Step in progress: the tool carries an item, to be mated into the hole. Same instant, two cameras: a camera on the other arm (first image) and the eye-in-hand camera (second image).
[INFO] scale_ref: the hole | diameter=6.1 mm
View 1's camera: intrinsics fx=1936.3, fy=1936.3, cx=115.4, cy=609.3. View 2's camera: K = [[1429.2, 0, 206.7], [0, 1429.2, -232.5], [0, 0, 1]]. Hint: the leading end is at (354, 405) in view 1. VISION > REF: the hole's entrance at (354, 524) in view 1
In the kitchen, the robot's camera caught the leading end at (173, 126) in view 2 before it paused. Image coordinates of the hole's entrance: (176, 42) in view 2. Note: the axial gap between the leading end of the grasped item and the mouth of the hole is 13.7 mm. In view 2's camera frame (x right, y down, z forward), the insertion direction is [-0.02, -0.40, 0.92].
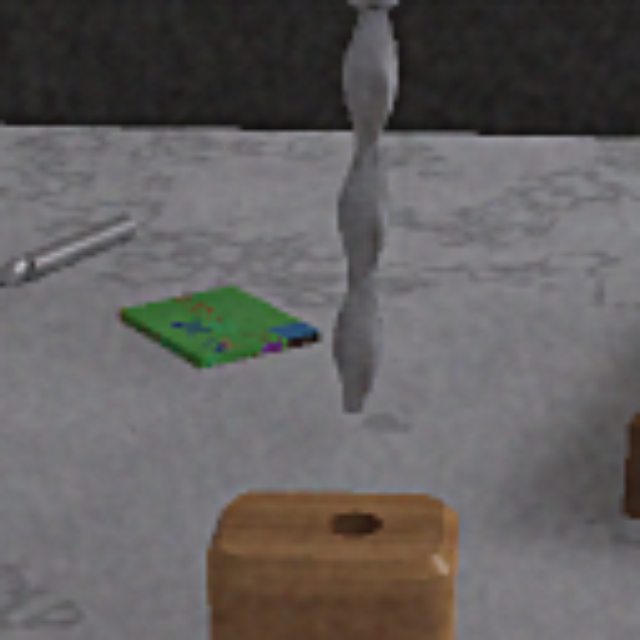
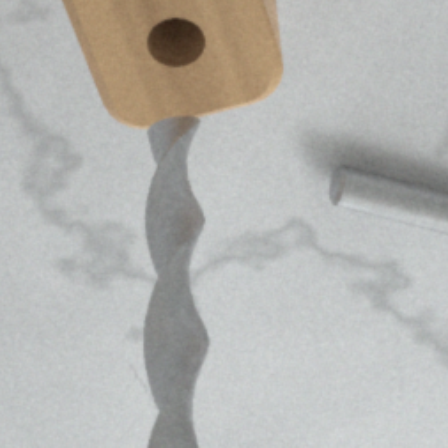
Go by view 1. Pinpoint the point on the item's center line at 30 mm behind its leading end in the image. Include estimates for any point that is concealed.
(368, 115)
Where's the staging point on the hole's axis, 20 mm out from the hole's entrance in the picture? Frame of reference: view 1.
(353, 346)
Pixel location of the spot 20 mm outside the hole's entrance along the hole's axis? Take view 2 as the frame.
(175, 169)
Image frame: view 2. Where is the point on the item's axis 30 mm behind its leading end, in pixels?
(176, 387)
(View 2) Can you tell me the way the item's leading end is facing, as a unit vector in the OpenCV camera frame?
[-0.03, -0.44, 0.90]
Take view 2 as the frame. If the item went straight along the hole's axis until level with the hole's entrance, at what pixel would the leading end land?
(174, 43)
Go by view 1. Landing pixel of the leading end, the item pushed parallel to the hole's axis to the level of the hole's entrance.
(354, 525)
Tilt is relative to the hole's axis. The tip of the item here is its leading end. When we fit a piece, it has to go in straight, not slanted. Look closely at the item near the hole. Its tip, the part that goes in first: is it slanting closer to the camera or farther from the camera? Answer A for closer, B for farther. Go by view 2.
A
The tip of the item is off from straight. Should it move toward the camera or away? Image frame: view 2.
away
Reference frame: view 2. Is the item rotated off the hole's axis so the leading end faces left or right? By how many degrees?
left, 0.7°
